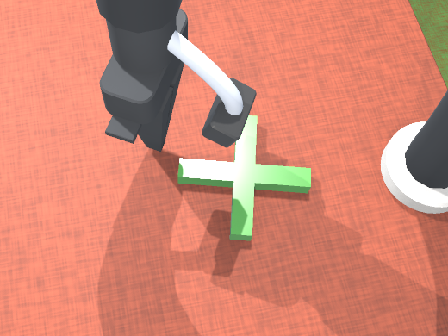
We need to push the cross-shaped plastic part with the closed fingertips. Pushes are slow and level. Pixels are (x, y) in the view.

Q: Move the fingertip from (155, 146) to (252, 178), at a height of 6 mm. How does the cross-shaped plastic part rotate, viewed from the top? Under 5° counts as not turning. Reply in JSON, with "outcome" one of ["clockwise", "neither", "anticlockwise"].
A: {"outcome": "neither"}
